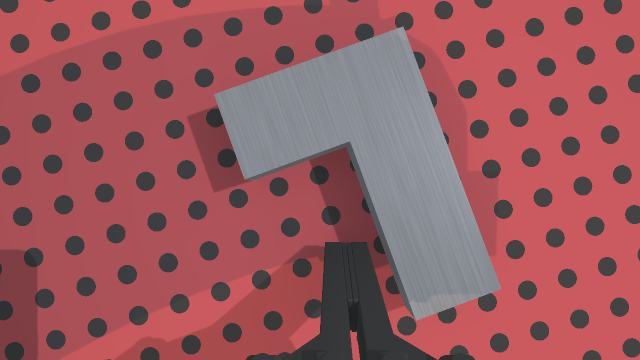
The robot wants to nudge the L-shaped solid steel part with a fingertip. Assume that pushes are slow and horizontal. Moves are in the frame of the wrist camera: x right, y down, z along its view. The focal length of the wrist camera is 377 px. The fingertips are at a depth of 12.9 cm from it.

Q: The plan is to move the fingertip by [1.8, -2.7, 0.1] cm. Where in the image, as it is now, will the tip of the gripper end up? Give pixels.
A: [396, 177]

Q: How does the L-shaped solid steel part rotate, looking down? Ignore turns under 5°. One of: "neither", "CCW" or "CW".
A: CCW
